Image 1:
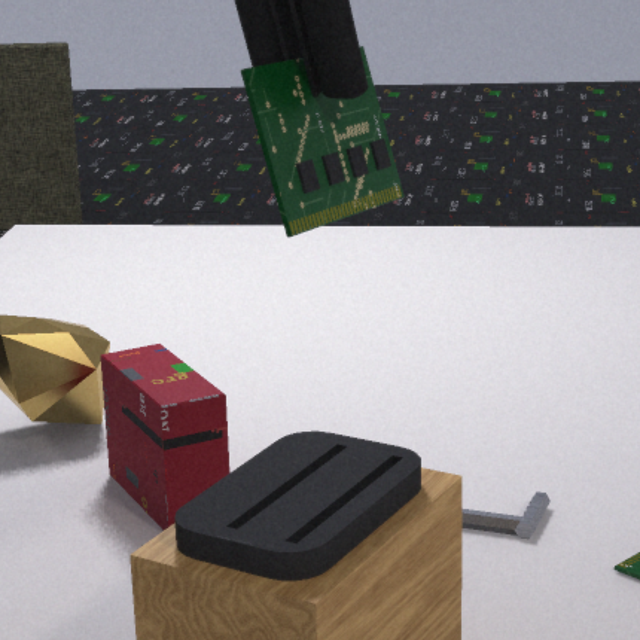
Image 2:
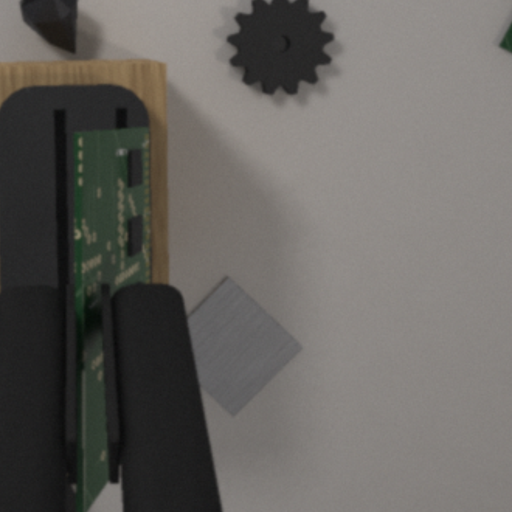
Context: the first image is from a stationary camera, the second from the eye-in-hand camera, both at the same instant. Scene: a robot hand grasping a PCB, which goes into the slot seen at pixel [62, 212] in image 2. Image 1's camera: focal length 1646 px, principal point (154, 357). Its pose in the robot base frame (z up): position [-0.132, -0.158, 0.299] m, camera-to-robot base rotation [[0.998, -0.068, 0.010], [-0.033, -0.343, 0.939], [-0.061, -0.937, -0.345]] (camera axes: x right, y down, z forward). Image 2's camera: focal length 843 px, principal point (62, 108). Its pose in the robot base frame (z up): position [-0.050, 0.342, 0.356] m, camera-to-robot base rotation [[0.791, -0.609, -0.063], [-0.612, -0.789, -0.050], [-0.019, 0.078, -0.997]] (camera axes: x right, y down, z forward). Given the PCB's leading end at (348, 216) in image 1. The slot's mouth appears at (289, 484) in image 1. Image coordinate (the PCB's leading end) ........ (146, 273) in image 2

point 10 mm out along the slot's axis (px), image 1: (288, 454)
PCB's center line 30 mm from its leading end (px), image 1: (320, 113)
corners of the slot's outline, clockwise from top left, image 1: (225, 526), (337, 444), (347, 446), (237, 529)
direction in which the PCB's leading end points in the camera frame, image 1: [0.28, 0.96, 0.09]
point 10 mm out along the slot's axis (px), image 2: (61, 218)
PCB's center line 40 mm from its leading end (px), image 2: (90, 315)
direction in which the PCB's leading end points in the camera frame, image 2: [0.34, 0.00, 0.94]
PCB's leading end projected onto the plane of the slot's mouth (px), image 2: (125, 201)
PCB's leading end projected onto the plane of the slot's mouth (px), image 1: (354, 493)
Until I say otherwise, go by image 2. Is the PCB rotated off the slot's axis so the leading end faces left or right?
right
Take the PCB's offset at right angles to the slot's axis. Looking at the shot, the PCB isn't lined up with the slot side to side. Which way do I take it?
Left
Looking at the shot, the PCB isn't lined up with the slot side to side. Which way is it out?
Right
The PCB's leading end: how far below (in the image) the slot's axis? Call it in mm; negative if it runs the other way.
-3.8
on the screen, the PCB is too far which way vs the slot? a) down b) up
b
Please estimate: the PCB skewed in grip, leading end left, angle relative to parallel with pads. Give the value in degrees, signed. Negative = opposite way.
-19
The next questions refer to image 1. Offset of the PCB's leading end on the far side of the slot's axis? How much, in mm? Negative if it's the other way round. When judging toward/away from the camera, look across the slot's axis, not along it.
-7.3
